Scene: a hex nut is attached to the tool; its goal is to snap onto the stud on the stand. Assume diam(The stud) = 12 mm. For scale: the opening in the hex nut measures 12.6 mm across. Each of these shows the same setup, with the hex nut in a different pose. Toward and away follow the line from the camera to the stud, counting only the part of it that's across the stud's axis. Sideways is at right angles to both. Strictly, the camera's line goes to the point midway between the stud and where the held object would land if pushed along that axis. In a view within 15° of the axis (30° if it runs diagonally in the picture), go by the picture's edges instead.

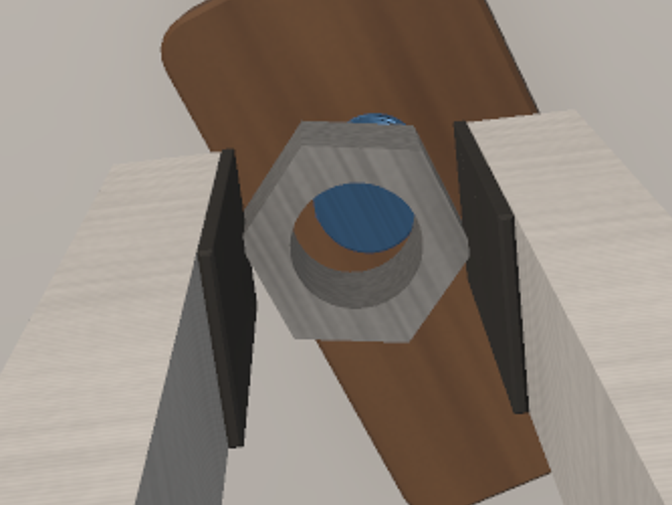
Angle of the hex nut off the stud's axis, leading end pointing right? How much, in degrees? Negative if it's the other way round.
-5

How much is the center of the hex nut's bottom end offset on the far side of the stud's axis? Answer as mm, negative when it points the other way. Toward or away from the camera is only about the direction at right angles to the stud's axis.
-1.1
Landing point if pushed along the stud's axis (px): (357, 191)

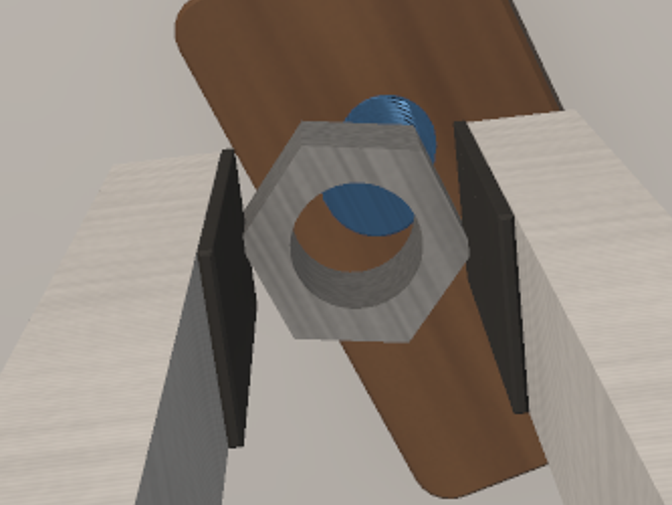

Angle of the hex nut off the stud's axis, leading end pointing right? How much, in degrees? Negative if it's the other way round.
-7

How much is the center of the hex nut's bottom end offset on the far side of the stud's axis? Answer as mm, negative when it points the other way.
+0.8
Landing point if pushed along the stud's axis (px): (360, 190)

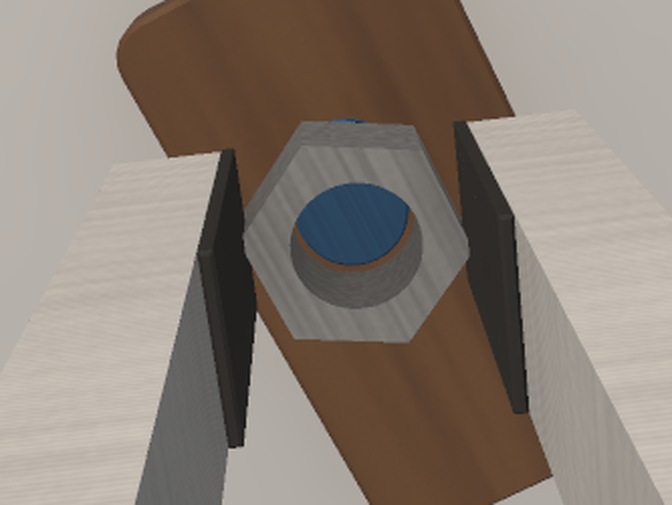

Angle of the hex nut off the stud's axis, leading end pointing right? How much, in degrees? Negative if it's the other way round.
0

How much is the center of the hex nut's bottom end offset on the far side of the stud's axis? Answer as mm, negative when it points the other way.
0.0
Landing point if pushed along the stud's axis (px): (352, 213)

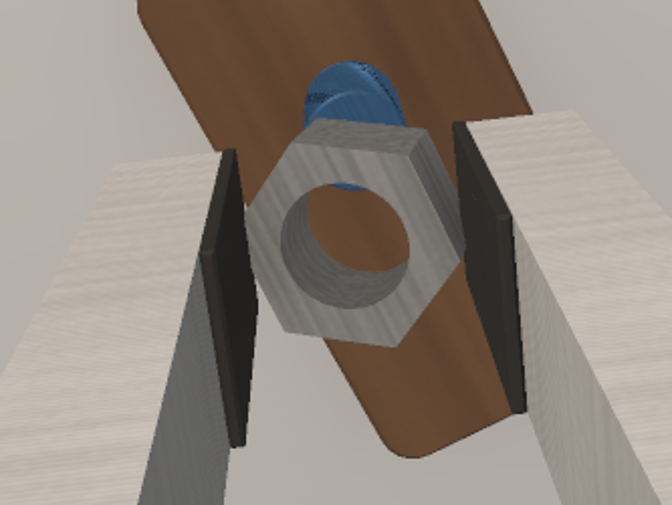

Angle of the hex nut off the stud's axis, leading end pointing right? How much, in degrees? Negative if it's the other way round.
+15

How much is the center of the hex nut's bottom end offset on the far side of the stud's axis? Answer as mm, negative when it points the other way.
+4.1
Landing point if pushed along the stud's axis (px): (361, 177)

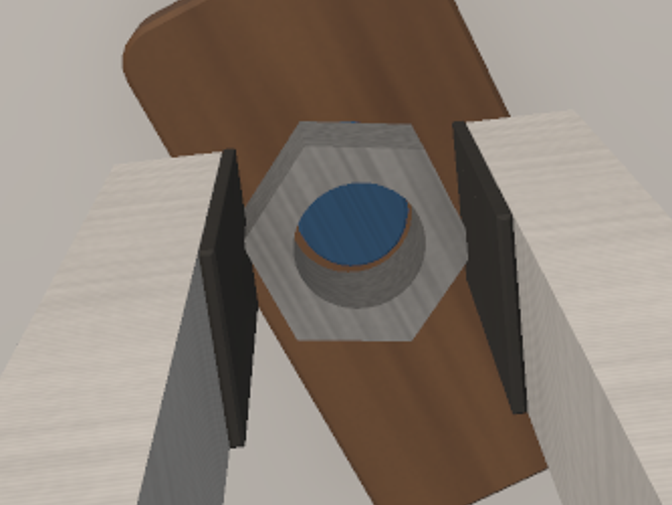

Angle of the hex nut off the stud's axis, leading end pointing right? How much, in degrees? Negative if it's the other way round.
-3

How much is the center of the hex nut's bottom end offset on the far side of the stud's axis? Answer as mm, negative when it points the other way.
-1.4
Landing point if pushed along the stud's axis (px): (349, 203)

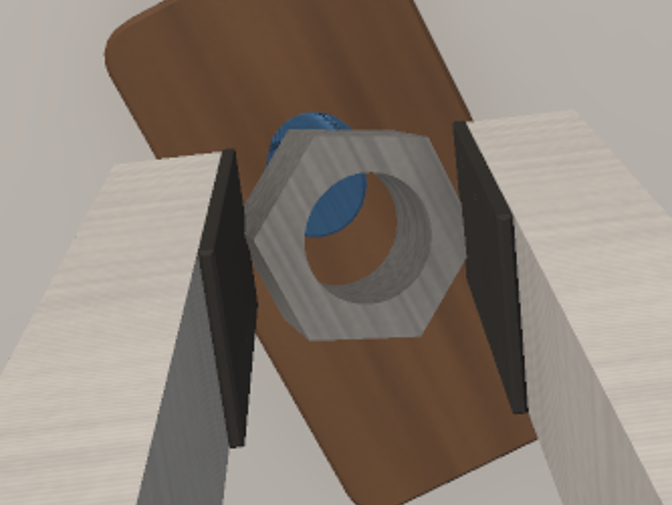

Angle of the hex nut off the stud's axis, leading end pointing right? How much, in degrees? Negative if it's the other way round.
-15

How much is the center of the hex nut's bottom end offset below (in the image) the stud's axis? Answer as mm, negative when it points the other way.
+0.5
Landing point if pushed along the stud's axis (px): (336, 192)

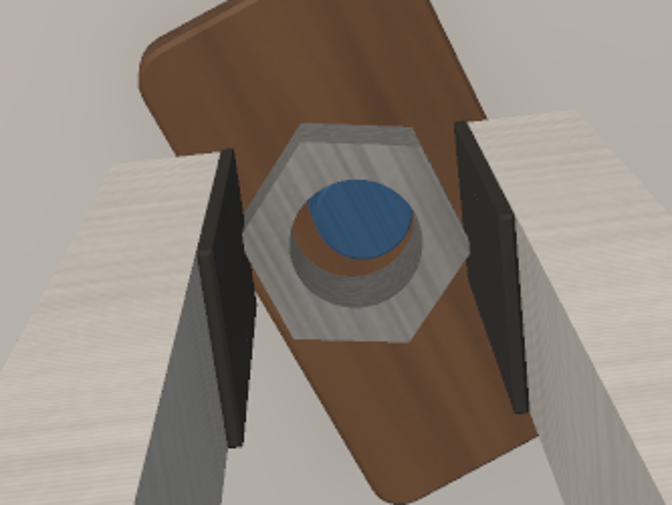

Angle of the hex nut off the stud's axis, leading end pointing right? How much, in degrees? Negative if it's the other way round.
+4

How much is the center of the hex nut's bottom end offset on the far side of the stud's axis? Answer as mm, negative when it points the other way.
-6.4
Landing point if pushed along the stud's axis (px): (330, 172)
